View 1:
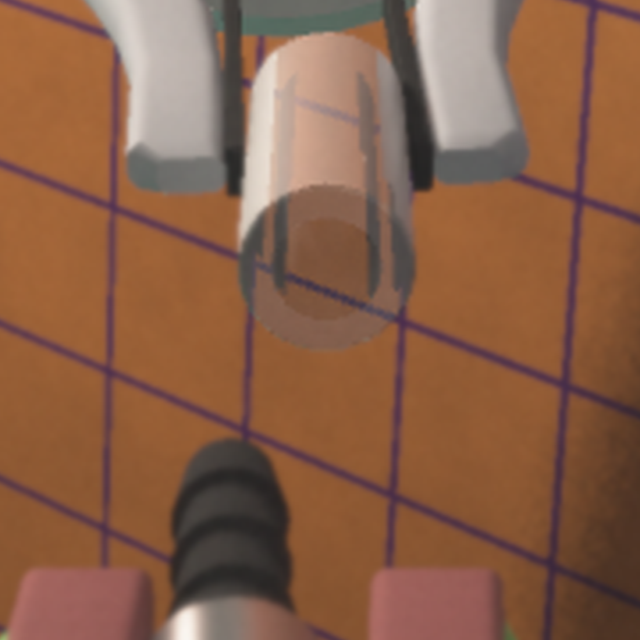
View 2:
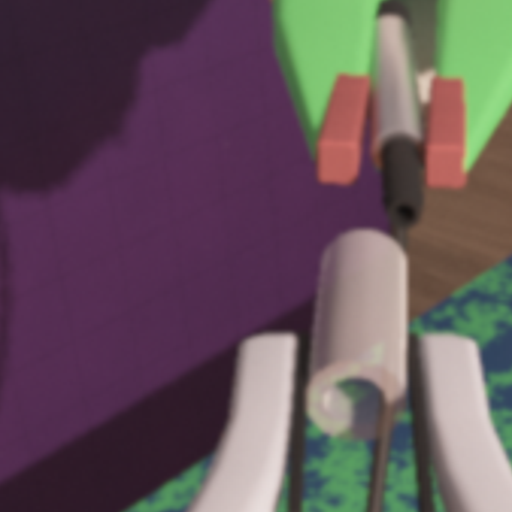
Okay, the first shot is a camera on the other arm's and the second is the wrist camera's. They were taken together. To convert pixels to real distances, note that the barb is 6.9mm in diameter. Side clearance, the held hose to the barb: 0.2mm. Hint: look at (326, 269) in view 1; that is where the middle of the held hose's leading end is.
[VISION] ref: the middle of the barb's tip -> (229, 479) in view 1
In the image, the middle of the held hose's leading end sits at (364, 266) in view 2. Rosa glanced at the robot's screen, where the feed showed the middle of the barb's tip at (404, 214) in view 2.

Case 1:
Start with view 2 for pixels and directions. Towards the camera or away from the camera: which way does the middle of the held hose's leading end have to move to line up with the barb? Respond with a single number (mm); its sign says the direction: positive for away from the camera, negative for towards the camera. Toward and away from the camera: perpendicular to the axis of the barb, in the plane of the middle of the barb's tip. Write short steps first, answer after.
View 2: leading end at (364, 266), barb at (404, 214)
View 1: leading end at (326, 269), barb at (229, 479)
Let g be the gap along the axis, d the offset away from view 2's camera, and s the offset to the right in view 2
s ≈ -6.4 mm
In view 2 it looks 6.7 mm out along the axis: 0.47 g + 0.88 d + 0.03 s = 6.7
In view 1 it looks 13.2 mm out along the axis: 0.47 g - 0.88 d + 0.06 s = 13.2
Solving: g = 21.8 mm, d = -3.8 mm
Answer: +3.8
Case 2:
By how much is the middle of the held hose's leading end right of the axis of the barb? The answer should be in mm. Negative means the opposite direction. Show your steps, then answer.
Leading end at (364, 266), barb at (404, 214)
Gap along the axis ≈ 21.8 mm
Pushed straight on, it lands at (362, 194)
Its miss has a component of 41.2 px left
Scale that way ≈ 6.42 px/mm
Offset = 41.2 / 6.42 = 6.4 mm
Answer: -6.4
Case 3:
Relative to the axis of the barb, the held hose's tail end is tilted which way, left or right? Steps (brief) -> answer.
Leading end at (364, 266)
30 mm back along its center line: (356, 395)
If it were straight, that would be at (367, 395)
The difference has a component of 11.1 px left
At about 8.45 px/mm, that's 11.1 / 8.45 = 1.3 mm
Its tail end leans asin(1.3 / 30) = 2° that way, so its leading end points right
Answer: Left
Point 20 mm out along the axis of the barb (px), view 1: (226, 332)
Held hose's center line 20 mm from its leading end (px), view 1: (327, 158)
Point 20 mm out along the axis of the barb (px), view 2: (410, 280)
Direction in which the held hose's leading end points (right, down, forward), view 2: [0.04, -0.53, 0.85]
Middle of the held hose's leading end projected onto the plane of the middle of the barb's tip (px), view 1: (342, 421)
